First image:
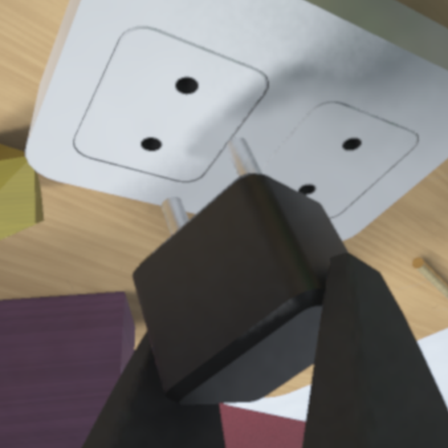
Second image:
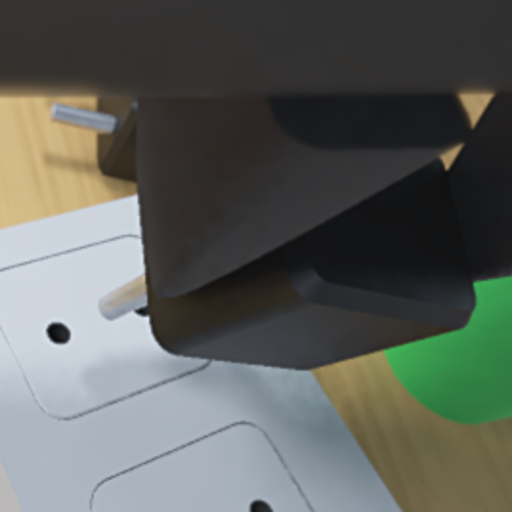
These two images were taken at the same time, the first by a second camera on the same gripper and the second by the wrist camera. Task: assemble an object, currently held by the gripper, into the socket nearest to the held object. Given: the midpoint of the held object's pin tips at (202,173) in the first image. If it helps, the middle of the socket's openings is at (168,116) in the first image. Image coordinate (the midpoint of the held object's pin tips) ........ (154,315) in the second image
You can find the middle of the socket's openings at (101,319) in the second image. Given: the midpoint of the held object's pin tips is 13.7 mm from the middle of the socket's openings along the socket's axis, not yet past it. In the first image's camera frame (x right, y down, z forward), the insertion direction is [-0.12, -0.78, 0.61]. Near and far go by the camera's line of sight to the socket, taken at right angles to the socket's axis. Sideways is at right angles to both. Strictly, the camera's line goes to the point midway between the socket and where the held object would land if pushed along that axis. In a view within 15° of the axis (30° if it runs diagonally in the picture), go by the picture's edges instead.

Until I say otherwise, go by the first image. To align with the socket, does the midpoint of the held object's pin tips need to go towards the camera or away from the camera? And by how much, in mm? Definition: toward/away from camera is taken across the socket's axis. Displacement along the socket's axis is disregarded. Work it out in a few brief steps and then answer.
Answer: The first image: leading end at (202,173), socket at (168,116)
The second image: leading end at (154,315), socket at (101,319)
Let g be the gap along the axis, d the offset away from the first image's camera, and s the offset to the right in the first image
s ≈ 6.6 mm
In the first image it looks 11.3 mm out along the axis: 0.7 g + 0.71 d - 0.03 s = 11.3
In the second image it looks 5.8 mm out along the axis: 0.6 g - 0.8 d - 0.04 s = 5.8
Solving: g = 13.7 mm, d = 2.7 mm
Answer: 2.7 mm towards
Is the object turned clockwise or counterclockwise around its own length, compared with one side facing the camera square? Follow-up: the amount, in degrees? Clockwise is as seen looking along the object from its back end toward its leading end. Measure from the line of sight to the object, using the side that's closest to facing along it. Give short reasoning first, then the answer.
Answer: Across its leading end, its midline runs from (164,207) to (242,136)
Square to the camera, that would run from (148,195) to (254,151)
So it's rolled about 30° counterclockwise
Answer: 30 deg counterclockwise
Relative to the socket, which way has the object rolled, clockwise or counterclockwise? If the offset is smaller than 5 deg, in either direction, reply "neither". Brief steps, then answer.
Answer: Across its leading end, its midline runs from (164,207) to (242,136)
Matched to the socket, that would run from (179,210) to (227,131)
So it's rolled about 20° clockwise
Answer: clockwise
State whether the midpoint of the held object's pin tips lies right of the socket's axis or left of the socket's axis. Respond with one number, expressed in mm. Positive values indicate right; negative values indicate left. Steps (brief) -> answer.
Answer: Leading end at (202,173), socket at (168,116)
Gap along the axis ≈ 13.7 mm
Pushed straight in, it lands at (199,124)
Its miss has a component of 31.2 px right
Scale that way ≈ 4.71 px/mm
Offset = 31.2 / 4.71 = 6.6 mm
Answer: 6.6
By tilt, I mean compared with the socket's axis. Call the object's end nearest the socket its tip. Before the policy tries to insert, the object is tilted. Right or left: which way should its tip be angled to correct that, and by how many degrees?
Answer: Right, 15 degrees
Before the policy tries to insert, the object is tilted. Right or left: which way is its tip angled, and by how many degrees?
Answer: Left, 15 degrees
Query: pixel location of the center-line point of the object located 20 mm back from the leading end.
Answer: (235,253)
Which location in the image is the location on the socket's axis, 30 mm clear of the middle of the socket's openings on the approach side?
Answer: (168,236)
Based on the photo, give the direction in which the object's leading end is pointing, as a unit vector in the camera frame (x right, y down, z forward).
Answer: [-0.38, -0.73, 0.56]
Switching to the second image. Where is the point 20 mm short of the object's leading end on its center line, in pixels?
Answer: (245,273)
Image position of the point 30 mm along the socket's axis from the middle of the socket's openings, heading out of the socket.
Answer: (177,224)
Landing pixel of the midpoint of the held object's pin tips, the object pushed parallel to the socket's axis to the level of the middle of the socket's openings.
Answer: (121,351)
